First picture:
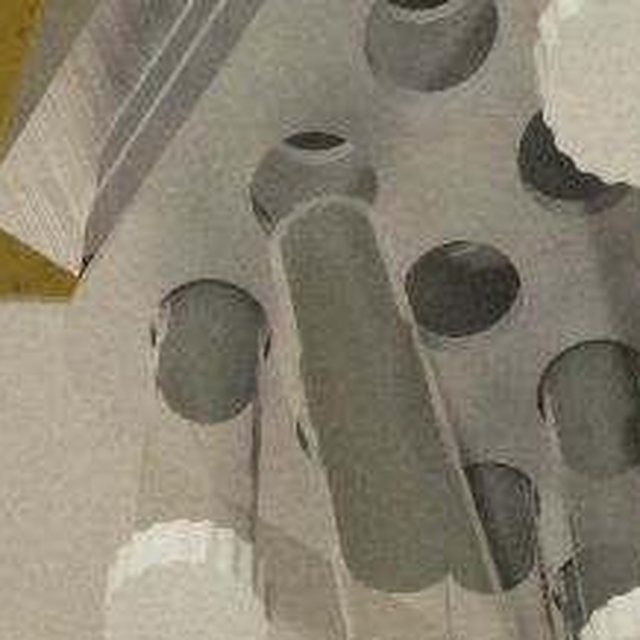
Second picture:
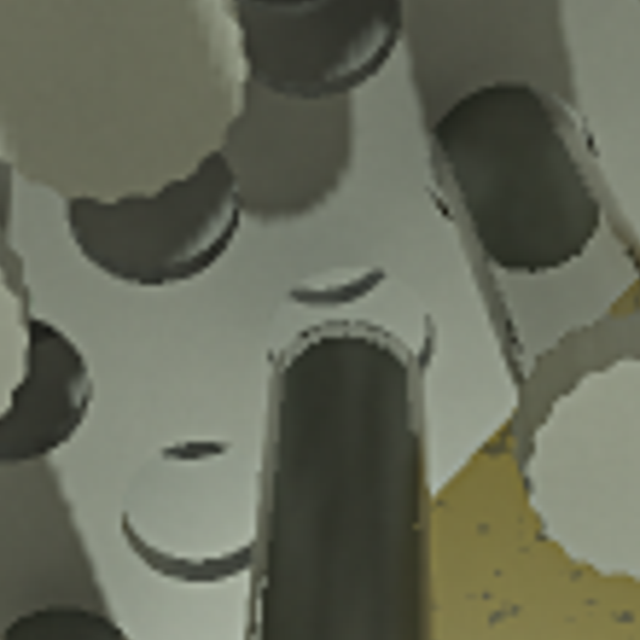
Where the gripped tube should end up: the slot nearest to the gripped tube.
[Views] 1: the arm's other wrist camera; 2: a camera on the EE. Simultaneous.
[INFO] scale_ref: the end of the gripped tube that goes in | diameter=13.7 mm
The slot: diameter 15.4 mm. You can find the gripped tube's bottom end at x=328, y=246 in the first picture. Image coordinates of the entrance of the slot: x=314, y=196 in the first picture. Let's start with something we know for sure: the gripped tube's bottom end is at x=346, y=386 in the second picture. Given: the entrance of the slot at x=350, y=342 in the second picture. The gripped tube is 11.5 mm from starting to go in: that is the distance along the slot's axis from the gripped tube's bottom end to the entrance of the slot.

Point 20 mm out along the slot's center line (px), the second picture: x=374, y=438
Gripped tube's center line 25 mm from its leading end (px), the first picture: x=356, y=351

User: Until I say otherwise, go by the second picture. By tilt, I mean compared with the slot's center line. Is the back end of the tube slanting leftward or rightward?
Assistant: It slants leftward.

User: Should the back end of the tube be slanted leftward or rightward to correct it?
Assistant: It should be slanted rightward.
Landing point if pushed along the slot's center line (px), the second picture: x=334, y=334
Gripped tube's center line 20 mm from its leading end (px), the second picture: x=344, y=494

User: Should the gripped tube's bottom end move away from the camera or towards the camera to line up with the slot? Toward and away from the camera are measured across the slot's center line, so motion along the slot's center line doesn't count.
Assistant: Away
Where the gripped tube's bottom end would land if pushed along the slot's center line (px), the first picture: x=327, y=202
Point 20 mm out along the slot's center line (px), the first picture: x=315, y=274
